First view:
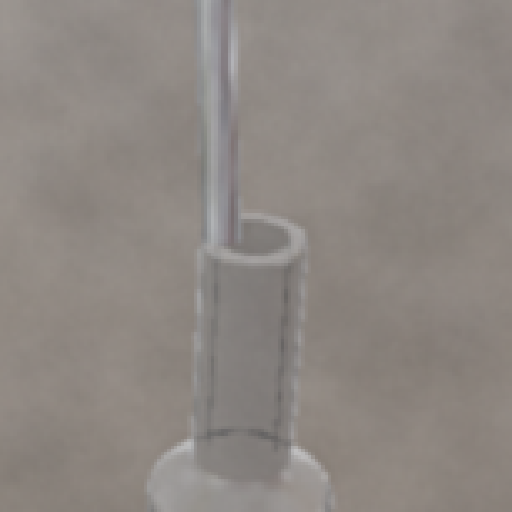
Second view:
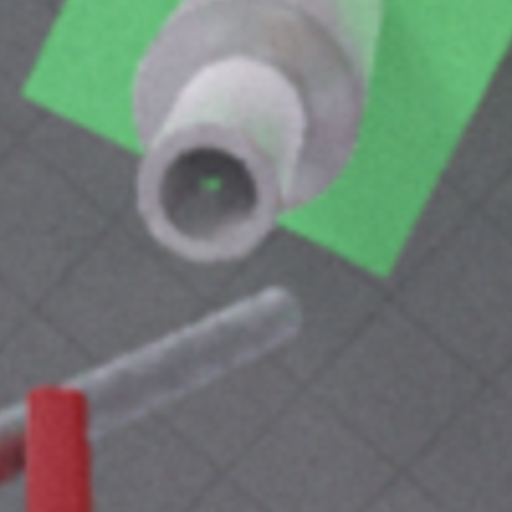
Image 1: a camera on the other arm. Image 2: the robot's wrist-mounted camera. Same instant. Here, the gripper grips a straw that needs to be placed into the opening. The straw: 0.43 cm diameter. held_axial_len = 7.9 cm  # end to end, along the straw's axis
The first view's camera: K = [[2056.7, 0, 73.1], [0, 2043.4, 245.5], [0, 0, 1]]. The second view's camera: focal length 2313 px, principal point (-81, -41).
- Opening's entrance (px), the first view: (253, 237)
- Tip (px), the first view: (222, 240)
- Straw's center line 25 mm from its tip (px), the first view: (215, 17)
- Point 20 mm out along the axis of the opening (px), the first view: (262, 83)
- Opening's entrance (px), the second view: (208, 194)
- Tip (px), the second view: (278, 314)
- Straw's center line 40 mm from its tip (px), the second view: (78, 412)
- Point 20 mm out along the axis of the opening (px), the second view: (181, 254)
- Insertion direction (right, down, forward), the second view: [0.22, -0.14, 0.96]
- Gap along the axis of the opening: 5.3 mm
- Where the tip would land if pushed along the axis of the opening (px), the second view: (283, 296)
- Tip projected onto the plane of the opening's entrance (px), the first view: (220, 281)
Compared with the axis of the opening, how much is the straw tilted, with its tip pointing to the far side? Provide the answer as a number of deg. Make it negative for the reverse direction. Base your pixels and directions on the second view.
0.4
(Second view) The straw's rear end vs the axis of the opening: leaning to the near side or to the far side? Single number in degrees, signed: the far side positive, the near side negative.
-0.4
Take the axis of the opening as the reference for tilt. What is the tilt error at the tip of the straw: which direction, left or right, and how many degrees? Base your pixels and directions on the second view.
Right, 16.8°
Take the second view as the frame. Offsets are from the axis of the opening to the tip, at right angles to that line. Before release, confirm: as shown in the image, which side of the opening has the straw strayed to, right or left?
Right
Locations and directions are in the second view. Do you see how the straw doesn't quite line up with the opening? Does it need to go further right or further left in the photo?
It needs to go further left.
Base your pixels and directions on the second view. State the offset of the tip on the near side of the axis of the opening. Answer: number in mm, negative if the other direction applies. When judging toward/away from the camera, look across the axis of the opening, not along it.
-6.4
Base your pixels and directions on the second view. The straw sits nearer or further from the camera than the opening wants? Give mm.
Further, 6.4 mm.
